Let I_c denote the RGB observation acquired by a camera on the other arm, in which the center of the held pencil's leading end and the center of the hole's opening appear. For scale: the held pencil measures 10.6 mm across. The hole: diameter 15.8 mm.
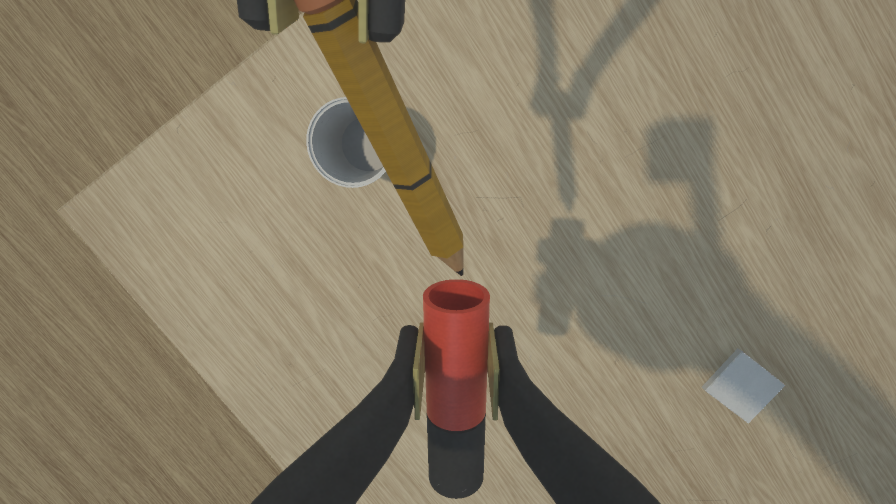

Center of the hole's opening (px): [456, 295]
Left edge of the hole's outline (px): [428, 295]
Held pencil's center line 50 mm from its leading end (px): [391, 131]
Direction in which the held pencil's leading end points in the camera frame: [0.33, 0.65, 0.68]
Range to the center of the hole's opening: 14.6 cm
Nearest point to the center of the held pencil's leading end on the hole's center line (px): [456, 280]
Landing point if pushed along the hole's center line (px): [461, 288]

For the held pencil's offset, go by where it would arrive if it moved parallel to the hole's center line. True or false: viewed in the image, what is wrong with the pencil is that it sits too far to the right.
True

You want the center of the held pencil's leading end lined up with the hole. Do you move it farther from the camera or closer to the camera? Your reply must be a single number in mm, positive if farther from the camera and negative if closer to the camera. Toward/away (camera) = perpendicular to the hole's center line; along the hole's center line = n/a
-3.8

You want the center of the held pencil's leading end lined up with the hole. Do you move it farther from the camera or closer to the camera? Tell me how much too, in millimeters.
Closer, 3.8 mm

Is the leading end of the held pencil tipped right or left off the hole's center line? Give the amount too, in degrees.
Right, 19°

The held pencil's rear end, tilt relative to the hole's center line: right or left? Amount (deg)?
Left, 19°

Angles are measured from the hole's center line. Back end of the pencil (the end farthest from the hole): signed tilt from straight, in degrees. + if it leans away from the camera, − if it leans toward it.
-20°

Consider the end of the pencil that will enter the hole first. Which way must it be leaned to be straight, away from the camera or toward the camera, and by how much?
Toward the camera, 20°
